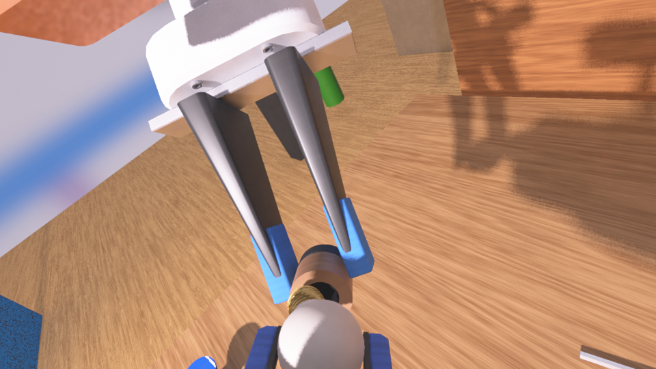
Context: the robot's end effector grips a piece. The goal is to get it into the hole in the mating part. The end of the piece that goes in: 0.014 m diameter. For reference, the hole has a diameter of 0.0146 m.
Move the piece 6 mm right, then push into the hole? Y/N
No. Swing the piece's back end 15° left and 15° to the far side, pivoting on its leading end. Then make that move, and push it straight in.
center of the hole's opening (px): (321, 298)
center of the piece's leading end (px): (305, 302)
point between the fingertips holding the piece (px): (322, 333)
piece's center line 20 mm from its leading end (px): (315, 328)
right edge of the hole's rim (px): (339, 301)
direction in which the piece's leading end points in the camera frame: [-0.22, -0.05, 0.97]
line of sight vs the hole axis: 35°
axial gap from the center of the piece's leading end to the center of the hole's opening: 5 mm
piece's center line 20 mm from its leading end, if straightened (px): (296, 341)
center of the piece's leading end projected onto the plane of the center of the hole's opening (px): (307, 294)
